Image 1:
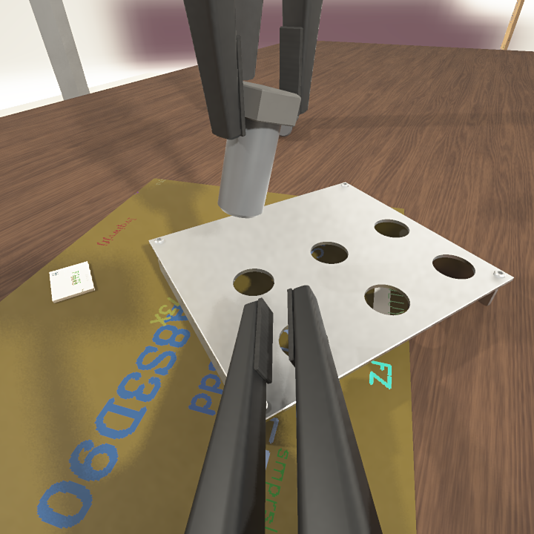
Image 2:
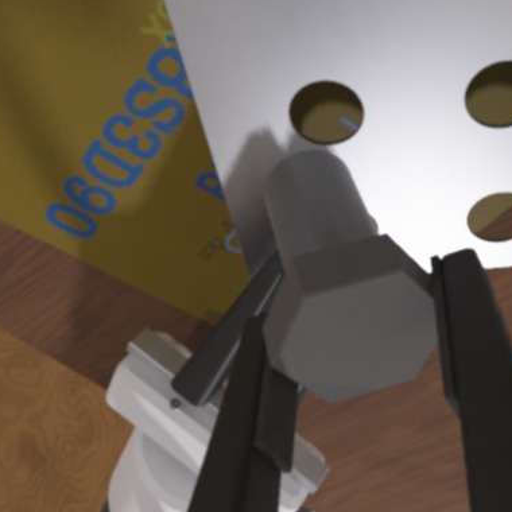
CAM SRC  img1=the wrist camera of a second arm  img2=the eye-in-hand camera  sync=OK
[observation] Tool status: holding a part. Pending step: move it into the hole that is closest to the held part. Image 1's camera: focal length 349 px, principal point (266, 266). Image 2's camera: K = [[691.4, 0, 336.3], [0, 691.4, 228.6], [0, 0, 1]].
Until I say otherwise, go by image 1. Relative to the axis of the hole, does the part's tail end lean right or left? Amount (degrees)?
Right, 13.0 deg
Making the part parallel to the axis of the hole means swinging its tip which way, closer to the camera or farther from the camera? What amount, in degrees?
Farther, 8.2 deg
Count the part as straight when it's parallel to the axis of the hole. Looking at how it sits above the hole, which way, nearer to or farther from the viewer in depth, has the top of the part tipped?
Away from the viewer
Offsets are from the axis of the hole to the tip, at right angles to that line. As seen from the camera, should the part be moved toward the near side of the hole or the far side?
near
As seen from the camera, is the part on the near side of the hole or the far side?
far
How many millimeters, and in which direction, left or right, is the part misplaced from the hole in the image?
5.1 mm, left
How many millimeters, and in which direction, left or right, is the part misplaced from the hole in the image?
5.1 mm, left
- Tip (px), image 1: (239, 210)
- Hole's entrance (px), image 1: (253, 281)
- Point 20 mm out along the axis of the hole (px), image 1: (252, 252)
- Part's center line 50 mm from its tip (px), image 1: (259, 99)
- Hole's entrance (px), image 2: (326, 114)
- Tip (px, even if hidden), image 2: (307, 184)
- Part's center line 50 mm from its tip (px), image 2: (358, 323)
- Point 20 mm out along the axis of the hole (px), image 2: (323, 152)
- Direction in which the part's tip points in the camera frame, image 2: [-0.23, -0.60, 0.77]
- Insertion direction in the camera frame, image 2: [0.02, -0.66, 0.75]
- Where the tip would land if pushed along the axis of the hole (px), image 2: (315, 96)
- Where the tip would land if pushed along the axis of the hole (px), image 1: (244, 276)
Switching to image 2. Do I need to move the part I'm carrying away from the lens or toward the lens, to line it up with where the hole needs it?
I need to move it away from the lens.
